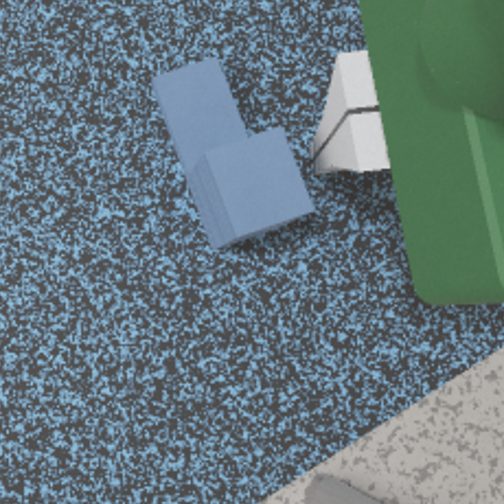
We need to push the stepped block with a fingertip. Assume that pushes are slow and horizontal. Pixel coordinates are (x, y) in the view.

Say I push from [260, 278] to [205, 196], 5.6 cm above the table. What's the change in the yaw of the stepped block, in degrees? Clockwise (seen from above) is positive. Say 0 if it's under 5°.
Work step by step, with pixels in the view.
In the view, it goes mostly up.
The center of mass is at [235, 178]. Projected to the push's height, it's at [248, 165].
The push's line passes left of the center of mass.
Pushing up, left of the center of mass, turns it clockwise.
Answer: 29
